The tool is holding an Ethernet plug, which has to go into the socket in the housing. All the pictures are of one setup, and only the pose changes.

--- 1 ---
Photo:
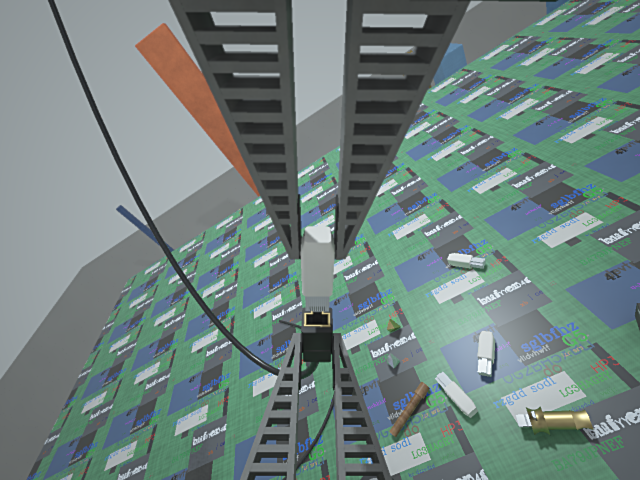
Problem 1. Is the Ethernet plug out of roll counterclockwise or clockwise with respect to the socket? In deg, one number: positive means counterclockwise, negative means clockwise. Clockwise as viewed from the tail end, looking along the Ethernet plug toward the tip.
0.0

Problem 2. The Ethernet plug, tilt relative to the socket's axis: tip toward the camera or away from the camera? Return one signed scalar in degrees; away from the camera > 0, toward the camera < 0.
0.0

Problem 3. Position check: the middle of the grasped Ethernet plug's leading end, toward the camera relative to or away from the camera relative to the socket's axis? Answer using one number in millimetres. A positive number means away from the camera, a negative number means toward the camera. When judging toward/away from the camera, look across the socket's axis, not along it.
0

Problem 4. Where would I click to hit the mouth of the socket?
x=317, y=319

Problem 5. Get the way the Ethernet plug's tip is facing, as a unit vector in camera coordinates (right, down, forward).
[-0.01, 0.78, 0.63]

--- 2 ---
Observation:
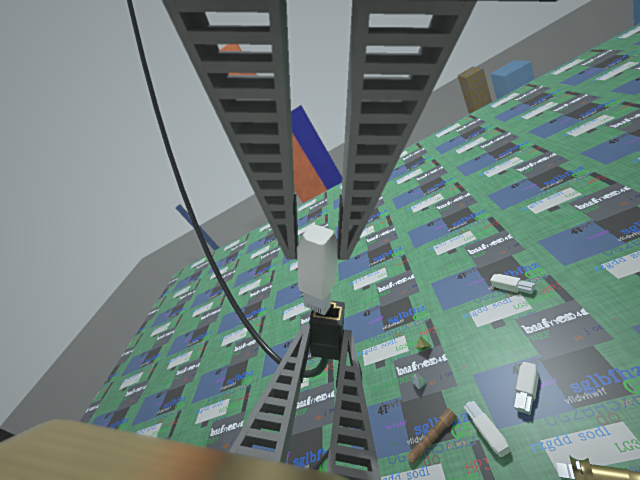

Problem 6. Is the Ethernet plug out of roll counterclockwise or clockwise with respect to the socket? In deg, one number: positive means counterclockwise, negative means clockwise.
-18.7

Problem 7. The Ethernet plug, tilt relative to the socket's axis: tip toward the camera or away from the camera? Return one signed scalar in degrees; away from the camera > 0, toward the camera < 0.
2.5

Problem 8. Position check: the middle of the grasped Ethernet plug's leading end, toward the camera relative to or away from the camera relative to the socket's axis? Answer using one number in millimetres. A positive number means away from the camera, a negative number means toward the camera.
1

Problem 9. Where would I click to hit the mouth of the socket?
x=327, y=311

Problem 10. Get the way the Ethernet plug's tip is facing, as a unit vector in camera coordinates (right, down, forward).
[-0.01, 0.78, 0.63]

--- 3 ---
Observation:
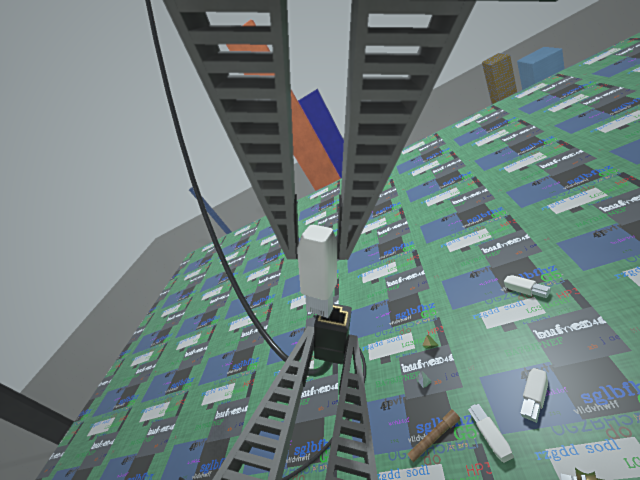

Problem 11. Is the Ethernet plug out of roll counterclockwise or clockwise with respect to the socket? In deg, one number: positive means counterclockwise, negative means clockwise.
-10.1

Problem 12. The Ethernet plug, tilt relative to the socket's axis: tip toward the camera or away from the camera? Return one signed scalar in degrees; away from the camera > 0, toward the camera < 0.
-4.1

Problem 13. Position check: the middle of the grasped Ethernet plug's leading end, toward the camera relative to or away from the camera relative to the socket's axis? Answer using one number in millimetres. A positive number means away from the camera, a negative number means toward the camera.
3

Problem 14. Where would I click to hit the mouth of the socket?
x=333, y=316

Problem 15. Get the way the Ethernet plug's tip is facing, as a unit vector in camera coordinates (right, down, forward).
[0.02, 0.82, 0.57]
